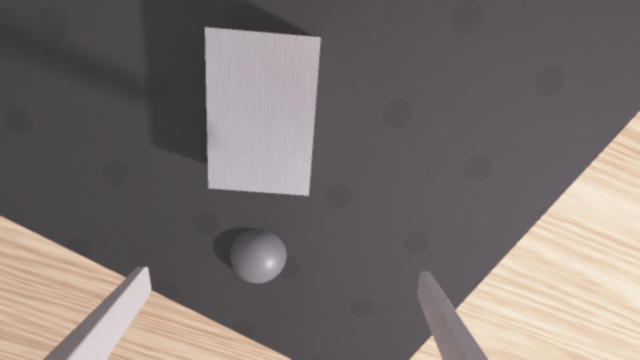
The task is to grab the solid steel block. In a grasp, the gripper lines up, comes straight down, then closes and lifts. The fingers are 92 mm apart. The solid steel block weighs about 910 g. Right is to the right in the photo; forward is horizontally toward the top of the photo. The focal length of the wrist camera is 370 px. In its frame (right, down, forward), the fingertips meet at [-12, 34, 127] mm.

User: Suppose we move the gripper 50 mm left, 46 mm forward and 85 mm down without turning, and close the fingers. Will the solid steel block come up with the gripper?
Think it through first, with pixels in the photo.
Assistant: Open fingertips: [109, 106] and [288, 110]
Their height above the table: 13 mm
Way in: a finger hits the solid steel block at [286, 125].
Answer: No

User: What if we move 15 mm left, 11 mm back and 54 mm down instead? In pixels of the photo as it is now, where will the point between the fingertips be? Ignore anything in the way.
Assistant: [264, 234]
